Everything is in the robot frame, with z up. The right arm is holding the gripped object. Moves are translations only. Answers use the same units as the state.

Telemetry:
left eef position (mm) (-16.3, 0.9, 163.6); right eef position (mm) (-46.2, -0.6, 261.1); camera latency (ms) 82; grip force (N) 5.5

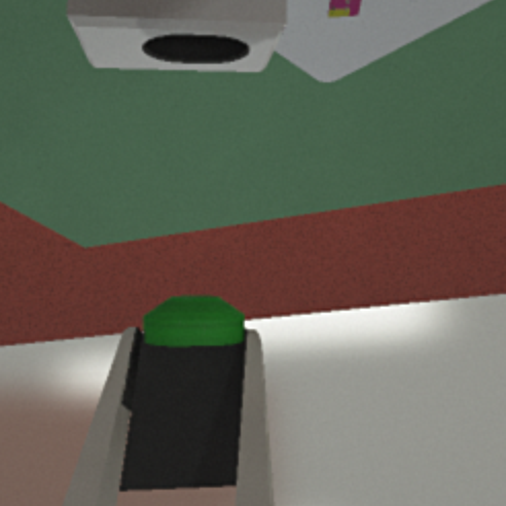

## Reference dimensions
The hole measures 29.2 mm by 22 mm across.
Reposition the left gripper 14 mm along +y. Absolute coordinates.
(-16.3, 14.9, 163.6)
